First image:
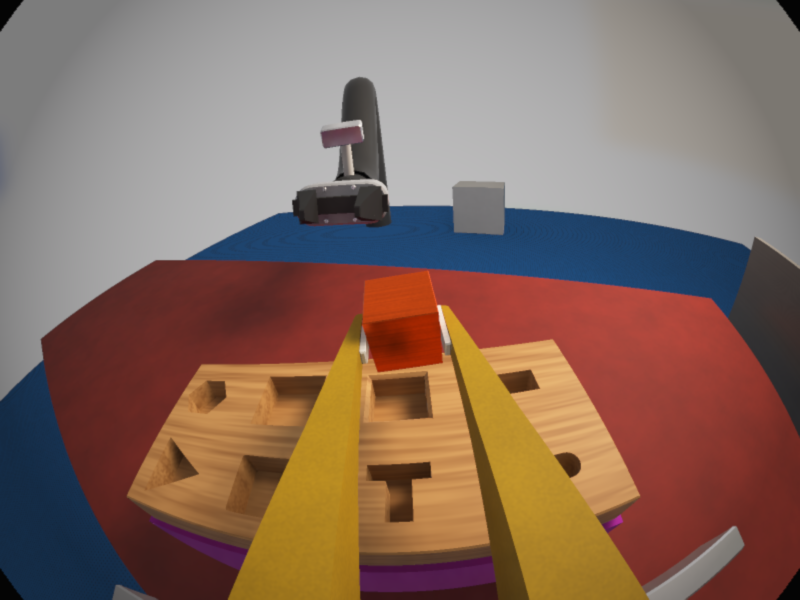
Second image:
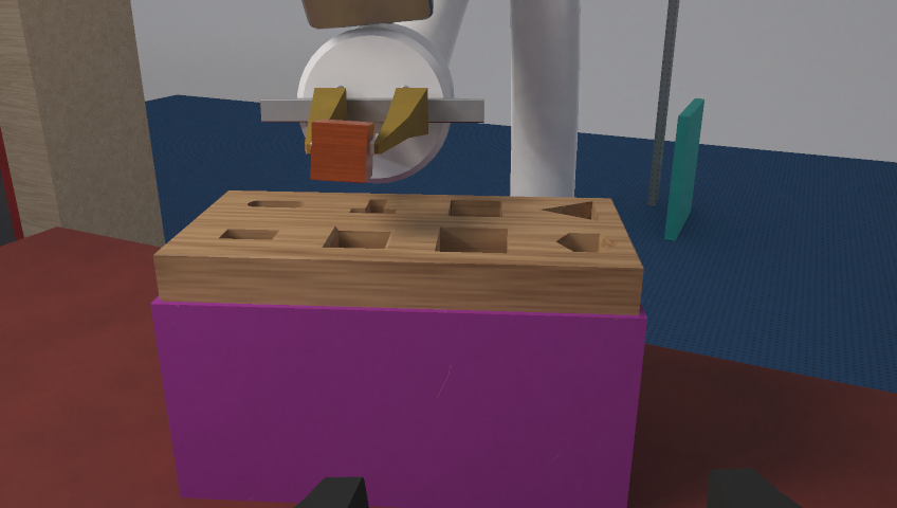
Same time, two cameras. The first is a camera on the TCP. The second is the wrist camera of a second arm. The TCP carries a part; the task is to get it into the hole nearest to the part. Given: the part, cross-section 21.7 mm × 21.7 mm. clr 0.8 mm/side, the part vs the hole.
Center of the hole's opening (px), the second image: (360, 236)
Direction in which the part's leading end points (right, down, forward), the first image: [0.15, 0.77, 0.62]
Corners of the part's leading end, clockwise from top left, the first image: (377, 328), (433, 319), (442, 363), (377, 373)
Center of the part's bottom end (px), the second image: (342, 178)
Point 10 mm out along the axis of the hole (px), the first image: (395, 378)
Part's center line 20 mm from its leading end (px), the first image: (399, 301)

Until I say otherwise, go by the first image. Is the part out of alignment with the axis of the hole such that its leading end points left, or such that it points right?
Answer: Right

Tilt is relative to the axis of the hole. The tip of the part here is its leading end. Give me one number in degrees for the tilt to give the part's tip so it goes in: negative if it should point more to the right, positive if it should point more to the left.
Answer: +4°
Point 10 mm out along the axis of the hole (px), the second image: (359, 214)

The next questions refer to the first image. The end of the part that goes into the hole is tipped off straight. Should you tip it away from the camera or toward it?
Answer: toward

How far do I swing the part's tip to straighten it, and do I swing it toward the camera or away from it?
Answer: 8°, toward the camera

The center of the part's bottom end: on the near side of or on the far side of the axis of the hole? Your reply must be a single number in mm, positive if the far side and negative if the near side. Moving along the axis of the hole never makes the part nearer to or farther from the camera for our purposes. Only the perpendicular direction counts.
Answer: 0.1
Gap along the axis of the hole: 25.5 mm
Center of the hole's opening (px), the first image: (397, 395)
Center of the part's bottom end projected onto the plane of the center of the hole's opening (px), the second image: (345, 237)
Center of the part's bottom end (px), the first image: (407, 344)
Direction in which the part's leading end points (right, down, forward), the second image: [-0.06, 0.97, 0.23]

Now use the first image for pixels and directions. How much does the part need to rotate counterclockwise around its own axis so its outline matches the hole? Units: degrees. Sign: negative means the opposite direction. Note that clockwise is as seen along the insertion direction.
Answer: -2
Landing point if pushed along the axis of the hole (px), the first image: (412, 393)

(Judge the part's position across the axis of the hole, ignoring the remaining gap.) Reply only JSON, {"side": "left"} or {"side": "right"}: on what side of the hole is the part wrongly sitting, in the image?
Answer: {"side": "right"}

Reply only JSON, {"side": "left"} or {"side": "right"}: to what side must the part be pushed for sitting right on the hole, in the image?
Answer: {"side": "left"}
